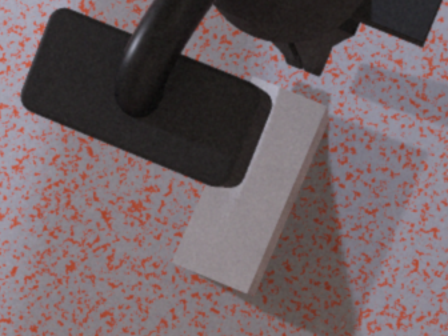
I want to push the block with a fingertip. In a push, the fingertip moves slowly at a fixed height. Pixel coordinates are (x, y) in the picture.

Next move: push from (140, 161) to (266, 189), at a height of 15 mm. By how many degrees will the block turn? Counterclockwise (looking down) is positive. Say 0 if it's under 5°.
0
